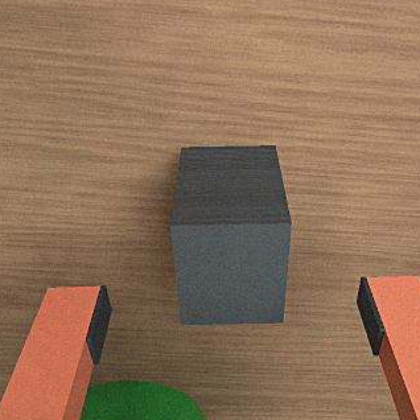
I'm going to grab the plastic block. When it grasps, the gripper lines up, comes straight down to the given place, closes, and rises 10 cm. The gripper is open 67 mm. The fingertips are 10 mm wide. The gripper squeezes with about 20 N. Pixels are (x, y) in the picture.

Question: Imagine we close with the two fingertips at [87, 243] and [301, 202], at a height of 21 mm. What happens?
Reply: It's held firmly, and lifts cleanly.
